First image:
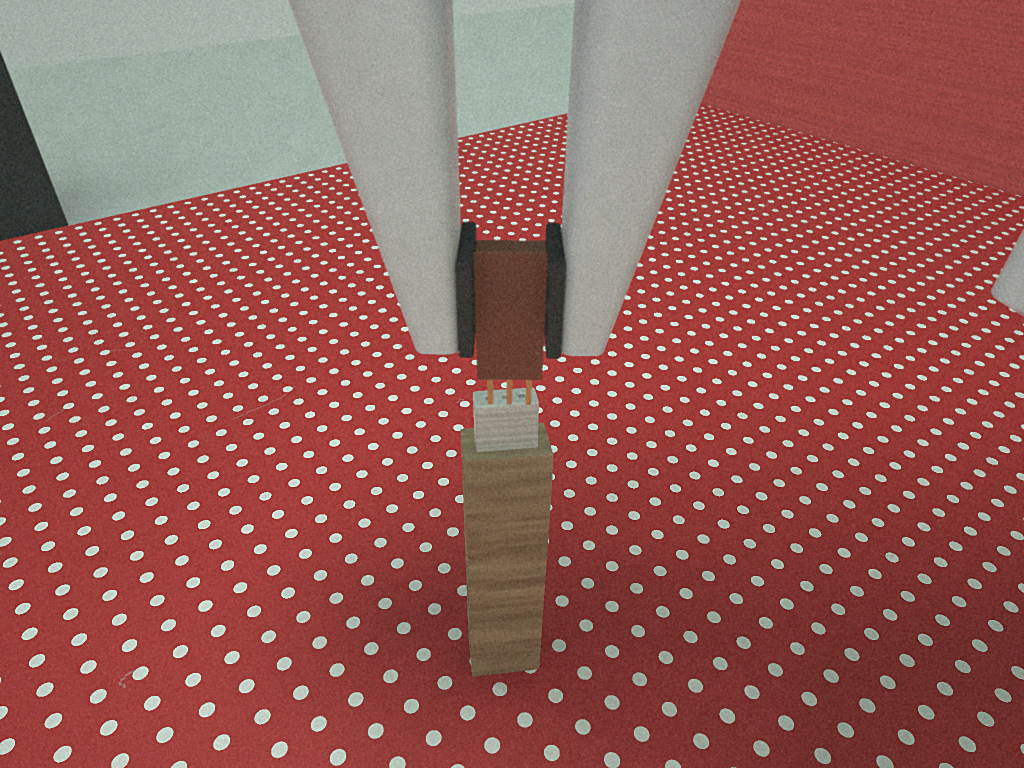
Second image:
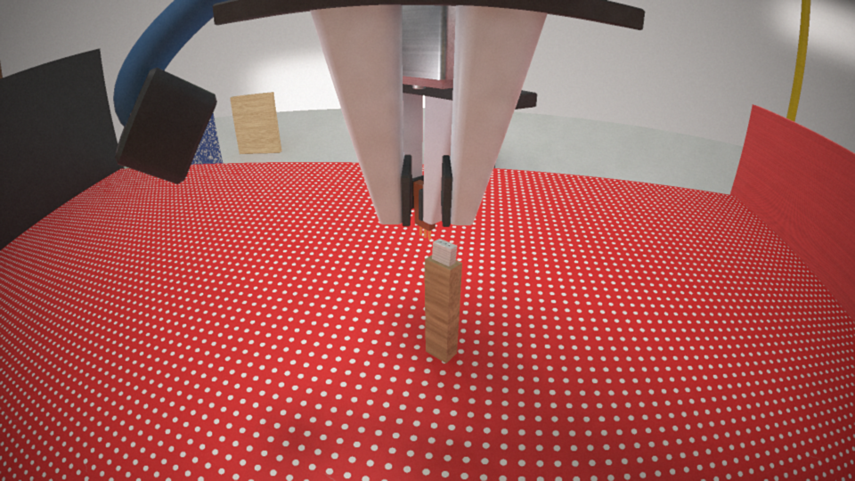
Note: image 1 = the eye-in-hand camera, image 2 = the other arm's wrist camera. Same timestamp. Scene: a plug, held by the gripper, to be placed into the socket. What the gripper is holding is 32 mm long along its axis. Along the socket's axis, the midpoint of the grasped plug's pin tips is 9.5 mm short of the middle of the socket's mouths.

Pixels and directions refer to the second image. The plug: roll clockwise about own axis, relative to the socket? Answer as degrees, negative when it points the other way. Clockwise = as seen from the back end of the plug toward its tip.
8
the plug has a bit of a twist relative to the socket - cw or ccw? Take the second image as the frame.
cw
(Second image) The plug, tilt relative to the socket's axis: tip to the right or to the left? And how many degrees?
4° right
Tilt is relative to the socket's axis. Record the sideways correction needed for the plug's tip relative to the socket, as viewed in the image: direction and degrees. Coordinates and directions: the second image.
Left, 4°
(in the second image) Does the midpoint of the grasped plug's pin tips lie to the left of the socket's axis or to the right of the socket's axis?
left
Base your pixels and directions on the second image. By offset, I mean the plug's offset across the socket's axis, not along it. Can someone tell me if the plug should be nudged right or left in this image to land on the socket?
It should be nudged right.
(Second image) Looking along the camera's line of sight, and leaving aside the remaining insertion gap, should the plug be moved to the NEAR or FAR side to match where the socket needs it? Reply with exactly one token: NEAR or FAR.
FAR
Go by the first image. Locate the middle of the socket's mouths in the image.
(505, 396)
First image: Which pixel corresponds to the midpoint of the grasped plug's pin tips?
(509, 402)
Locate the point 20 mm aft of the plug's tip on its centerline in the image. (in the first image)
(510, 309)
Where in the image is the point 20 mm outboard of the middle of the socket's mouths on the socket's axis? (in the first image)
(505, 310)
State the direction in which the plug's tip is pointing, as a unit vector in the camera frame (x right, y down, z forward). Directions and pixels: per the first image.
[-0.01, 0.80, 0.60]
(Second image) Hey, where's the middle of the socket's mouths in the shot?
(445, 243)
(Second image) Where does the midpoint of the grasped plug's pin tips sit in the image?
(425, 237)
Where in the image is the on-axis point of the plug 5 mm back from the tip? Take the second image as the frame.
(425, 229)
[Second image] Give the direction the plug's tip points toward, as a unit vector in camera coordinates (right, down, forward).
[0.01, 0.86, 0.52]
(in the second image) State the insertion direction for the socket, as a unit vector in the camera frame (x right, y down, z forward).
[-0.06, 0.89, 0.44]
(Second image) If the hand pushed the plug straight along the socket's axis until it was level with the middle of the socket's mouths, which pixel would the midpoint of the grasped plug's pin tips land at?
(424, 252)
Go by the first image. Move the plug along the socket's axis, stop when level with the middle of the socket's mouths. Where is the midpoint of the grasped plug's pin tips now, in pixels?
(509, 444)
